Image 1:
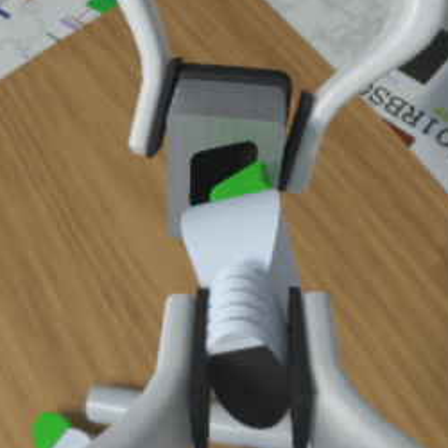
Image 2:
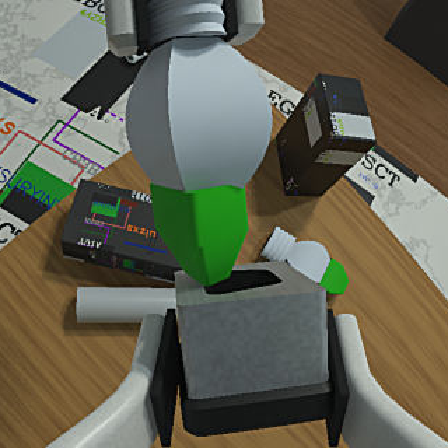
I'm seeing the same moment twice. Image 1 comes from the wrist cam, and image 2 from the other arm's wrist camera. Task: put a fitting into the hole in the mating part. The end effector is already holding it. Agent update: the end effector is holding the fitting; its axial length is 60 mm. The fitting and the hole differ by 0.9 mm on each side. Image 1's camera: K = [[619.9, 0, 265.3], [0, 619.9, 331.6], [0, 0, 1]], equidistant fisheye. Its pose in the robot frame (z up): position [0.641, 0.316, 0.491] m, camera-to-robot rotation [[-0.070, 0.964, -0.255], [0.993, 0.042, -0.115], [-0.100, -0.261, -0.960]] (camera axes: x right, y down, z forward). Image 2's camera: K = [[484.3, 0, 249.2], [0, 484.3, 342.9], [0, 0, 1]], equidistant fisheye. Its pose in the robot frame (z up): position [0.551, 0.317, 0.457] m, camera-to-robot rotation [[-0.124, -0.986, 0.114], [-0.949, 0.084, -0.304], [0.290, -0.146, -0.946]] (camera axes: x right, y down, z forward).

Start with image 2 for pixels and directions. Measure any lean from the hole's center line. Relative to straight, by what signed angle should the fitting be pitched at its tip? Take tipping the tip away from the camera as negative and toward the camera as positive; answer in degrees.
+9°

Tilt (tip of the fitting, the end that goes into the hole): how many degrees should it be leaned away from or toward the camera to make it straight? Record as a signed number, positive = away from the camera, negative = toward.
-9°

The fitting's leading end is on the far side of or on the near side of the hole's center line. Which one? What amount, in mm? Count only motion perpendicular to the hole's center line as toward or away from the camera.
0.0 mm

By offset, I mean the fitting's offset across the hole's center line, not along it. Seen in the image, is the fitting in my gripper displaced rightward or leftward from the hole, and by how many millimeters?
Leftward, 6.0 mm

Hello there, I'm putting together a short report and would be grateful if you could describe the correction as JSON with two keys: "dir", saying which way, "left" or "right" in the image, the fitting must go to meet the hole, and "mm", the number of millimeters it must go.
{"dir": "right", "mm": 6.0}

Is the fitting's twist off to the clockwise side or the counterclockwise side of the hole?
counterclockwise

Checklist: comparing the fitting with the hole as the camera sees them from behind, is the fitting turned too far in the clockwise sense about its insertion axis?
No
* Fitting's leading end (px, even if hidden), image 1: (247,191)
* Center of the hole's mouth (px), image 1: (221,184)
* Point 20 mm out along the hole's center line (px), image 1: (214,242)
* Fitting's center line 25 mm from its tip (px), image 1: (248,253)
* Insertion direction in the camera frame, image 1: [0.02, -0.77, 0.64]
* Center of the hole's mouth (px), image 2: (239,278)
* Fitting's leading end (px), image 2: (208,275)
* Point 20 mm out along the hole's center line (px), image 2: (231,177)
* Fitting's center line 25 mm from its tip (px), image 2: (194,148)
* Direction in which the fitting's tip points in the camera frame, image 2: [0.08, 0.89, 0.46]
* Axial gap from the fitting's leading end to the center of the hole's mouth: 1.2 mm
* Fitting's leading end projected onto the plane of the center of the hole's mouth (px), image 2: (209,281)
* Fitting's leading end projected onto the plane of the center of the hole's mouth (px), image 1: (247,188)

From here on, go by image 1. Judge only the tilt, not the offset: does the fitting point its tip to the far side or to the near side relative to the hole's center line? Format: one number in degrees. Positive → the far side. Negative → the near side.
+8

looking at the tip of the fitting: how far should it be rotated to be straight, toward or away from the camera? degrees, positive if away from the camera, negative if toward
-8°
